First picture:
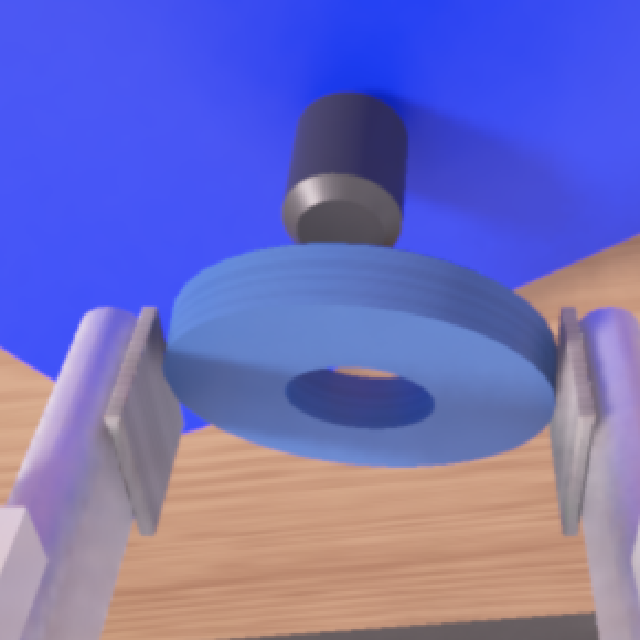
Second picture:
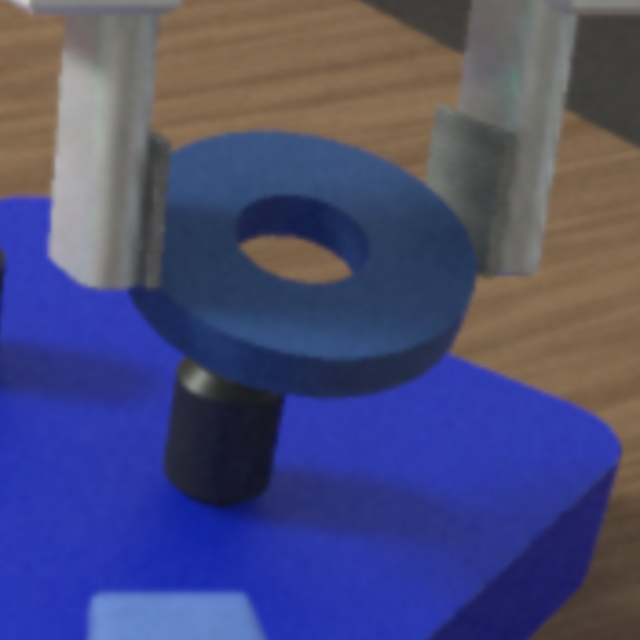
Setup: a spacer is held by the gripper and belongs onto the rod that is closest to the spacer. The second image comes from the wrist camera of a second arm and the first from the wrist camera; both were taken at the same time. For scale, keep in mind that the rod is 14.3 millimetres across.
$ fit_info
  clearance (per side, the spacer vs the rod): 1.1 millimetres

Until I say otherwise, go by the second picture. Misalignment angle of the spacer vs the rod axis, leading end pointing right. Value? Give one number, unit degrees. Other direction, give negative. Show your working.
Leading end at (290, 279)
10 mm back along its center line: (307, 216)
If it were straight, that would be at (303, 205)
The difference has a component of 5.8 px right
At about 8.45 px/mm, that's 5.8 / 8.45 = 0.7 mm
Its rear end leans asin(0.7 / 10) = 4° that way, so its leading end points left
Answer: -4

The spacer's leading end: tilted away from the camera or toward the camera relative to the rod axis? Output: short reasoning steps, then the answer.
If it were straight, the spacer would be seen about 64° from end-on
It's seen about 51° from end-on
Its rear end leans 64 - 51 = 13° toward the camera, so its leading end points away from the camera
Answer: away

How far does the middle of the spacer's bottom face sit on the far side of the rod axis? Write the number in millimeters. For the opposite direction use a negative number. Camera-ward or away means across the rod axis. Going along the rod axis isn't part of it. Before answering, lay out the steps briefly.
The second picture: leading end at (290, 279), rod at (234, 361)
The first picture: leading end at (365, 345), rod at (340, 233)
Let g be the gap along the axis, d the offset away from the second picture's camera, and s the offset to the right in the second picture
s ≈ 5.1 mm
In the second picture it looks 11.1 mm out along the axis: 0.88 g + 0.48 d - 0.01 s = 11.1
In the first picture it looks 11.9 mm out along the axis: 0.7 g - 0.68 d + 0.22 s = 11.9
Solving: g = 13.7 mm, d = -1.8 mm
Answer: -1.8

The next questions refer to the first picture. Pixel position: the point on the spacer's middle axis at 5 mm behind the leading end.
(361, 386)

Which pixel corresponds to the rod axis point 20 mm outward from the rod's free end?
(324, 367)

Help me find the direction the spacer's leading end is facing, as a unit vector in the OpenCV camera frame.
[0.07, -0.92, 0.38]

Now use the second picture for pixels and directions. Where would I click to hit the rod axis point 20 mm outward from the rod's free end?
(258, 220)

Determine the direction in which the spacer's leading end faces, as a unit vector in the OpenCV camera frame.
[-0.07, 0.71, 0.71]

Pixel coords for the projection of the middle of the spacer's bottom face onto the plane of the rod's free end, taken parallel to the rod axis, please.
(273, 375)

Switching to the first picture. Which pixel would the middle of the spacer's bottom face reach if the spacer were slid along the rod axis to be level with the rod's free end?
(374, 258)
